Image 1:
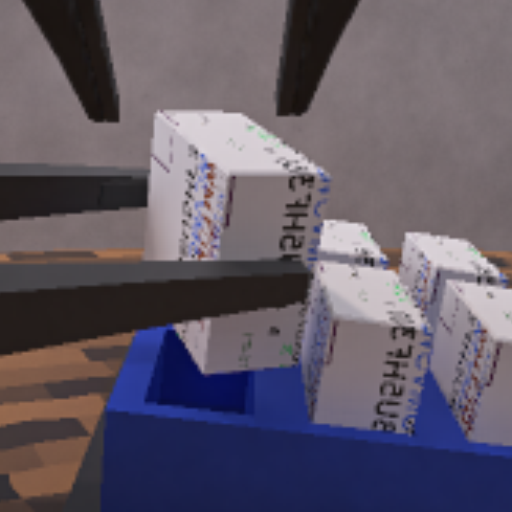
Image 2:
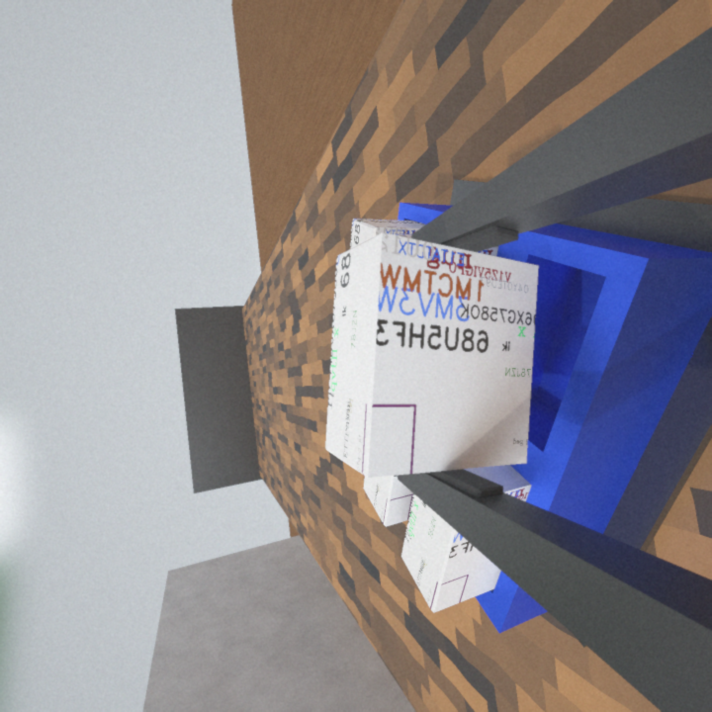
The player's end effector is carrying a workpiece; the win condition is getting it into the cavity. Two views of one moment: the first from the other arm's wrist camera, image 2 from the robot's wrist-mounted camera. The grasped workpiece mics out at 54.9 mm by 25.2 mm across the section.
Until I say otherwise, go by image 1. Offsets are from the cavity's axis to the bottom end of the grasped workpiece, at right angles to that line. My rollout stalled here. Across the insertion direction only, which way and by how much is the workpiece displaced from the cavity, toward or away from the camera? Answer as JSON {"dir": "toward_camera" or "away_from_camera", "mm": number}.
{"dir": "away_from_camera", "mm": 1.8}
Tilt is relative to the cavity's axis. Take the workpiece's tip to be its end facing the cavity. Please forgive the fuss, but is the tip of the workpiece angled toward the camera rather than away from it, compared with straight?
No
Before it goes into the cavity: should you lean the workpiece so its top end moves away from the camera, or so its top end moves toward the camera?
away
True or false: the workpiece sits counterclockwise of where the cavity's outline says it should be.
True.
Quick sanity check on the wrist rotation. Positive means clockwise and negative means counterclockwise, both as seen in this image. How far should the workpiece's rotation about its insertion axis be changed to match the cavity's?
24°
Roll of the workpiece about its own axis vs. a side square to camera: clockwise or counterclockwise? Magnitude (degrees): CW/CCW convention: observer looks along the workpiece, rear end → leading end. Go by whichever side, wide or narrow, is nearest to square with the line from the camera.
counterclockwise, 23 deg
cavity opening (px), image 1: (204, 367)
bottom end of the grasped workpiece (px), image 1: (213, 320)
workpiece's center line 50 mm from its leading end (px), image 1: (235, 142)
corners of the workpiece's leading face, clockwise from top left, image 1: (144, 281), (219, 276), (293, 366), (205, 374)
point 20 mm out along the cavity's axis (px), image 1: (212, 298)
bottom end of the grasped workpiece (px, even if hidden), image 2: (500, 362)
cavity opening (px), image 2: (535, 354)
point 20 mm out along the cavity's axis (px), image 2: (485, 360)
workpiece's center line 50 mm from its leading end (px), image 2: (352, 354)
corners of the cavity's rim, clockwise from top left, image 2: (528, 254), (606, 276), (543, 452), (487, 407)
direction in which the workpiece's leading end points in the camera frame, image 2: [0.90, 0.05, 0.43]
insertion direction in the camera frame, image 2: [0.92, -0.10, 0.37]
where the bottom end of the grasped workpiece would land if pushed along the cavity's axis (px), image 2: (532, 358)
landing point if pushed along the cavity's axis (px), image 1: (208, 365)
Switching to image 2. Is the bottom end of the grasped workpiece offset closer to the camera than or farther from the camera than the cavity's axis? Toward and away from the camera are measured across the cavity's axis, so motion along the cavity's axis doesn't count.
farther
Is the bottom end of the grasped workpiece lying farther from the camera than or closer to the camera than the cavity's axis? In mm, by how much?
farther, 1.6 mm
